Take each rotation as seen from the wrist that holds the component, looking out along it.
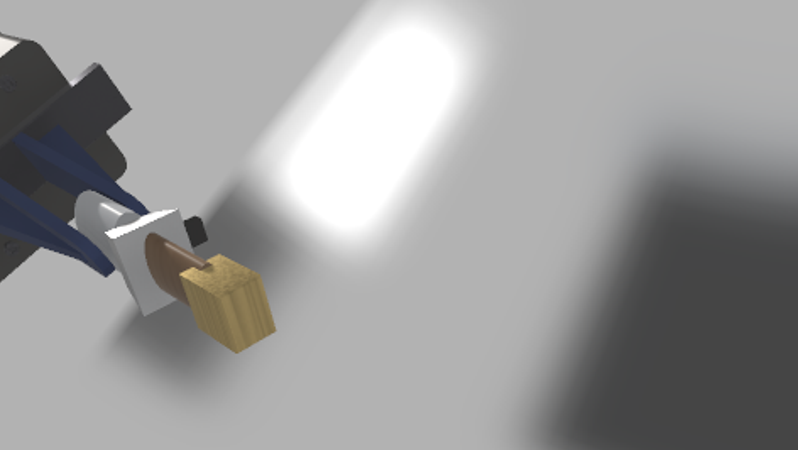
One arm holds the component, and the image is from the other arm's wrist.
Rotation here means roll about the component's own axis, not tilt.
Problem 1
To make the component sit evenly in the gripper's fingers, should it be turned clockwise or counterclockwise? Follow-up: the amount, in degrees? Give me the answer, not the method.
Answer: clockwise, 18°
